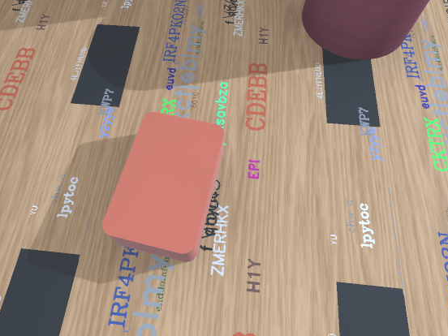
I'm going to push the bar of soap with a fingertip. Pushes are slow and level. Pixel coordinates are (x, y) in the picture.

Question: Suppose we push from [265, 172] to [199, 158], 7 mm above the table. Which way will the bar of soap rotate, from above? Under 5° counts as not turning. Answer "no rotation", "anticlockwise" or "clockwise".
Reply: anticlockwise

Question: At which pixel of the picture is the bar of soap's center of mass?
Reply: [169, 183]

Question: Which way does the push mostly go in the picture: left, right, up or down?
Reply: left
